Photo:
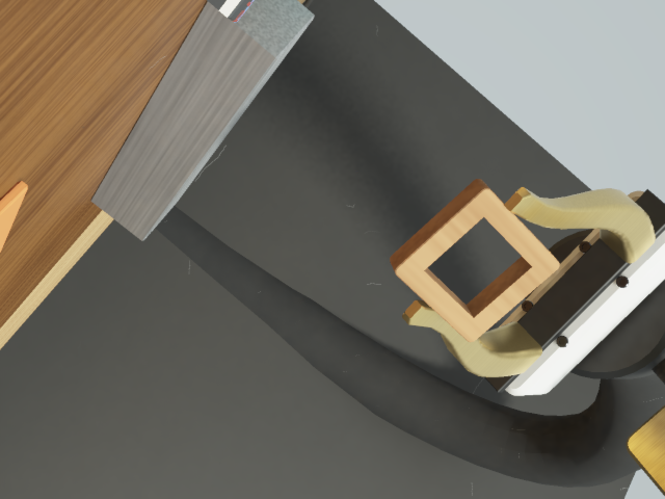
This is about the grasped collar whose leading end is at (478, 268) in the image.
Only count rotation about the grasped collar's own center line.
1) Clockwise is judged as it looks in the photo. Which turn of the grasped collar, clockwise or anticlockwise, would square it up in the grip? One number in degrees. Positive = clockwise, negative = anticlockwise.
-6

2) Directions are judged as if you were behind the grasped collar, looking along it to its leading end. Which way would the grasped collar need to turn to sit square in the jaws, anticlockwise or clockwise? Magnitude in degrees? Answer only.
clockwise, 6°

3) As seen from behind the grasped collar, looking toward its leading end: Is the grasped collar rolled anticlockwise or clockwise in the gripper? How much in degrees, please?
anticlockwise, 6°
